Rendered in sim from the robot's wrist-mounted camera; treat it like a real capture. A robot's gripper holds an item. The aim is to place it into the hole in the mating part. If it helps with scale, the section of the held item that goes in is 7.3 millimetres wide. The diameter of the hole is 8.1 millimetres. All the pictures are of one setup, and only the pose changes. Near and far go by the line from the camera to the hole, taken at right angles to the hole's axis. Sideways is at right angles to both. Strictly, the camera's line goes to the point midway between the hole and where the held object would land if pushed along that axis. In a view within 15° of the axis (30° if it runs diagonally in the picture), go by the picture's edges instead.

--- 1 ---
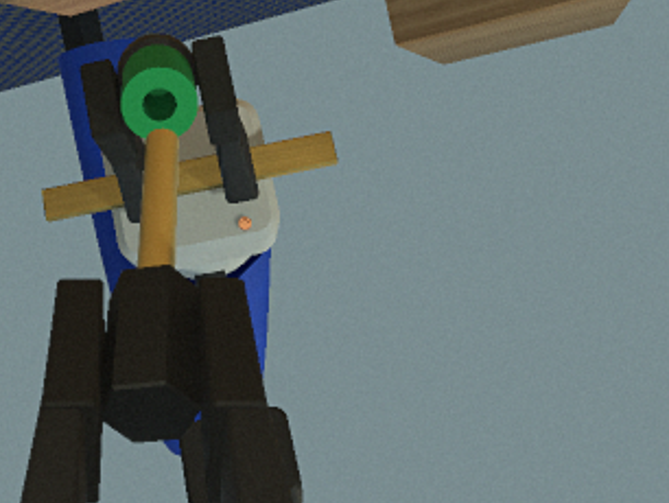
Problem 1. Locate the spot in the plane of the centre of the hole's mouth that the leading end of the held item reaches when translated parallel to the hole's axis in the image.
(160, 120)

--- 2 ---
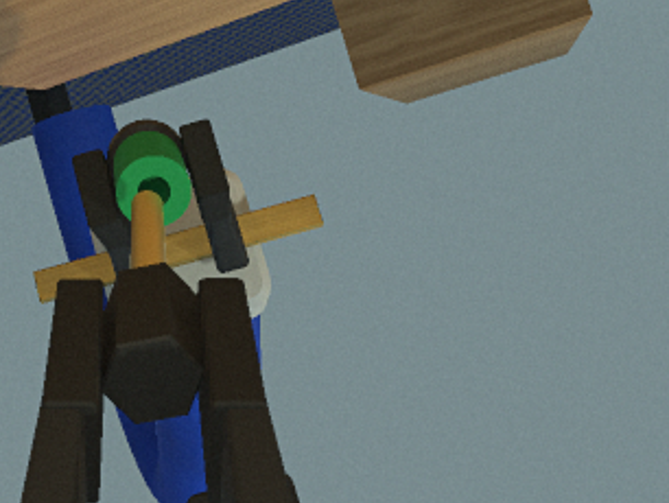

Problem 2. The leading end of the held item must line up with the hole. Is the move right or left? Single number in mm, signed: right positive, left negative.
+2

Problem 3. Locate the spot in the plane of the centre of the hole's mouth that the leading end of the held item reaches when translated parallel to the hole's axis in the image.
(144, 192)

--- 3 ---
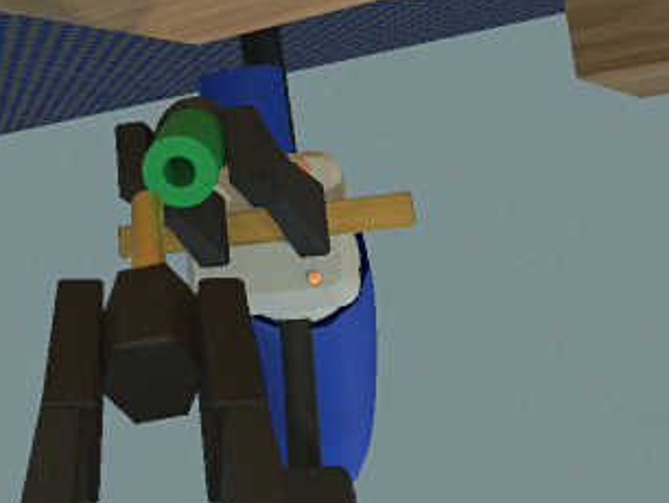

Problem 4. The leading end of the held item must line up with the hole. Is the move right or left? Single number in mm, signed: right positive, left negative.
+3

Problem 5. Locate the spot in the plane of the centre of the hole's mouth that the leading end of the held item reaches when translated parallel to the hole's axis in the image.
(156, 185)

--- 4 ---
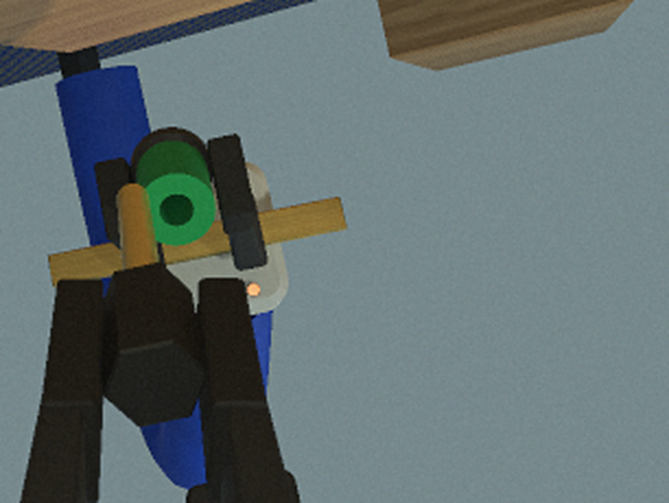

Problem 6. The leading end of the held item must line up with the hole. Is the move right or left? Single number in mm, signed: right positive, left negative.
+10

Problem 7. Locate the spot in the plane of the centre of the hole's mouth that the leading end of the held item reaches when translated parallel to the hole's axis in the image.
(132, 196)

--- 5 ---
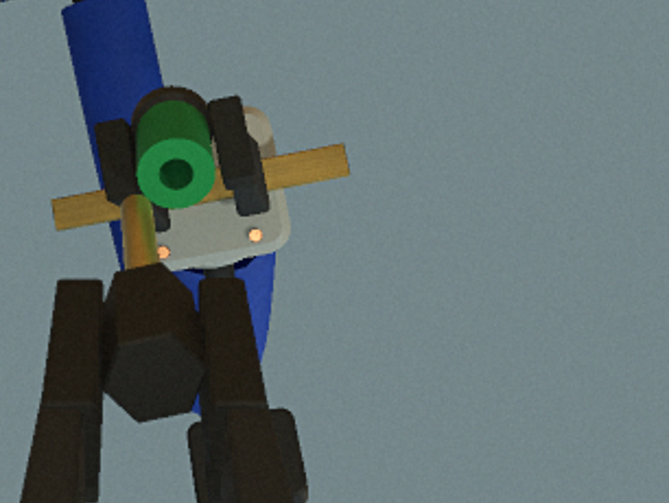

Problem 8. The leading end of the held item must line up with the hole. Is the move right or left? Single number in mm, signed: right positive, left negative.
+10

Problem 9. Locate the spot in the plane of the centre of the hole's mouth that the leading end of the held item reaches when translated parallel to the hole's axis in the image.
(136, 200)

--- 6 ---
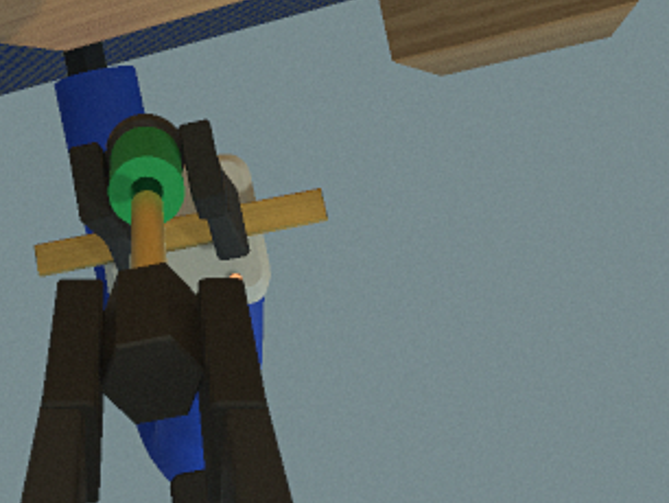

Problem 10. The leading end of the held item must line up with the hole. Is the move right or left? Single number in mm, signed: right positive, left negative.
0

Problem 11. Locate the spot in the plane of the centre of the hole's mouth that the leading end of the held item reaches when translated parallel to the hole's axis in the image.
(146, 192)

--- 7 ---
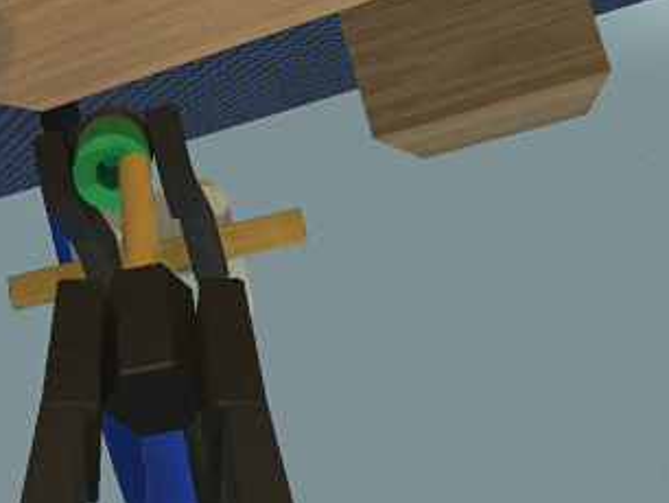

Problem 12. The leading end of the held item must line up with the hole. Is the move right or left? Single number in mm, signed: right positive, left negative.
-5

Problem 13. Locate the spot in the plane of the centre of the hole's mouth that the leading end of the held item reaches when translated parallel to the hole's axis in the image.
(133, 163)

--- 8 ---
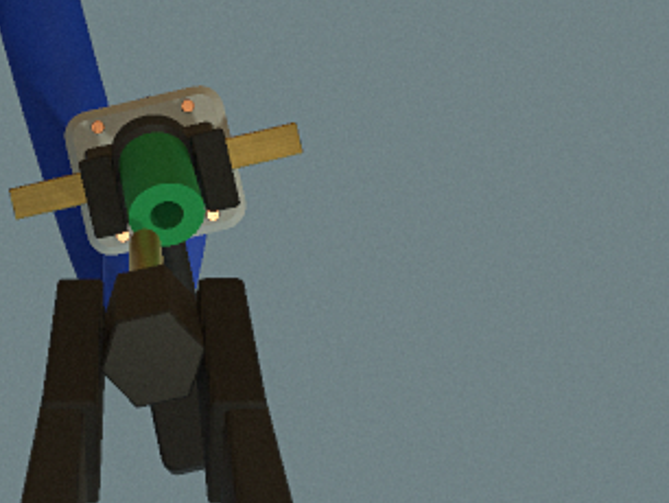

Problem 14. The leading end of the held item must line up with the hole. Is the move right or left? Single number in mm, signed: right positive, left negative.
+6

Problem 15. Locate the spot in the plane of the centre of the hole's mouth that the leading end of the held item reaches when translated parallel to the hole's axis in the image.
(142, 232)
